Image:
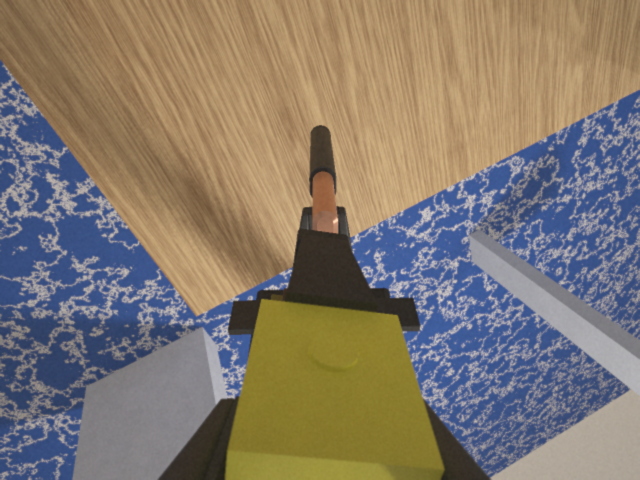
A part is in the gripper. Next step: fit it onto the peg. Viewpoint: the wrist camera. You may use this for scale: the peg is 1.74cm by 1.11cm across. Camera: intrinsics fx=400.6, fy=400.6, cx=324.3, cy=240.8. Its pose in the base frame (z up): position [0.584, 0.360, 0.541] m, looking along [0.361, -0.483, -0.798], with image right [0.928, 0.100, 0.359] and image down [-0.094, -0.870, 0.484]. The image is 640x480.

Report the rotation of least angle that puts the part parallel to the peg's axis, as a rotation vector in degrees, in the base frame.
[3, 1, 1]

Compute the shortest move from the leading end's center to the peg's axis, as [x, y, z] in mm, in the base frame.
[3.4, -3.5, 1.2]

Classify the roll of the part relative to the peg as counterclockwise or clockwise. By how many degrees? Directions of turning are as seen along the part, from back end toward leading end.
Clockwise, 9°

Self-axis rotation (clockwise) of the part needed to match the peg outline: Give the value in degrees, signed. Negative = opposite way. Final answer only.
-9

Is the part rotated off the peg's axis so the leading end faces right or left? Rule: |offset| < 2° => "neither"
neither

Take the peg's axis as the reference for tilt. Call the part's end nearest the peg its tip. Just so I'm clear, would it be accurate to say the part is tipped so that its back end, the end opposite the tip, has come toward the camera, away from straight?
Yes

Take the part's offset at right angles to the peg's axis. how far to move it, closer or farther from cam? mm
farther, 4.0 mm

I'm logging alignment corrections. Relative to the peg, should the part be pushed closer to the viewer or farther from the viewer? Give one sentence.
It should be pushed farther from the viewer.

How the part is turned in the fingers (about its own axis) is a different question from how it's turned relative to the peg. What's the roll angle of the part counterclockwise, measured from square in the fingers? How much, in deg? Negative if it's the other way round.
-9

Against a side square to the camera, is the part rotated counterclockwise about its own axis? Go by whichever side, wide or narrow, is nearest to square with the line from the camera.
No

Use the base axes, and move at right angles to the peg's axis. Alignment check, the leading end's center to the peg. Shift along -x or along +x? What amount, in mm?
+x, 3.4 mm

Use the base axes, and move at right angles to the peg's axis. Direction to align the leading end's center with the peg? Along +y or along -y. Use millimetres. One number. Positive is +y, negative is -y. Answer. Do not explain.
-3.5

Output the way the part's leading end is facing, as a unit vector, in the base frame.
[0.35, -0.06, -0.93]

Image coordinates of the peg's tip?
(325, 231)

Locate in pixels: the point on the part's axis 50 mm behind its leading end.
(319, 358)

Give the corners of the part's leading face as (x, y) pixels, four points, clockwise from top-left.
(298, 227), (348, 234), (337, 292), (289, 286)

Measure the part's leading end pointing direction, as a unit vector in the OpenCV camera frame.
[-0.02, -0.43, 0.90]

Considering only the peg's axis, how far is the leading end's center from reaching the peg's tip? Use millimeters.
30.8 mm

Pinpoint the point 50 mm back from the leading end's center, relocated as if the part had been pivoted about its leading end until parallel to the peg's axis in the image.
(320, 368)

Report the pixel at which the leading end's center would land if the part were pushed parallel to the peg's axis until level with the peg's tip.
(317, 223)
